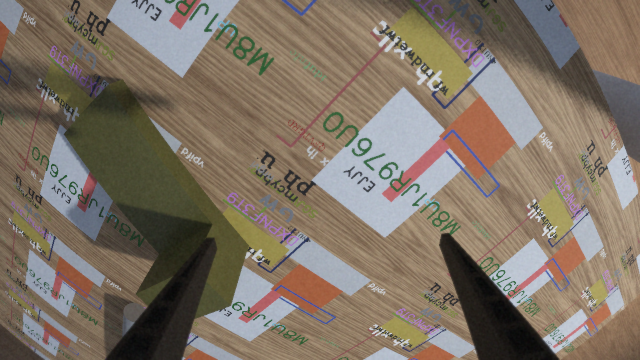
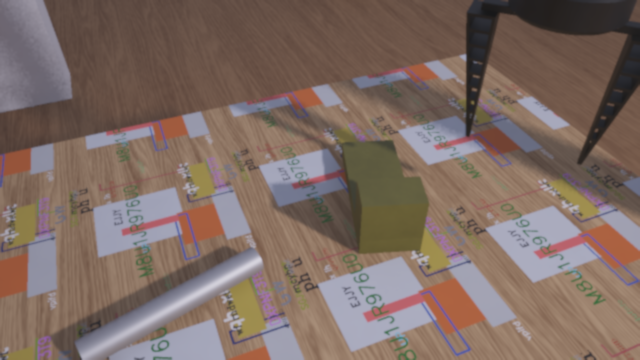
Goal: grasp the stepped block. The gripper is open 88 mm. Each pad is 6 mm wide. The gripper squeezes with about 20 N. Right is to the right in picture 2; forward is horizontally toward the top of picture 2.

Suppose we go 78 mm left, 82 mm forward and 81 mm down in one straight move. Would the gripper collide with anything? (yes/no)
yes
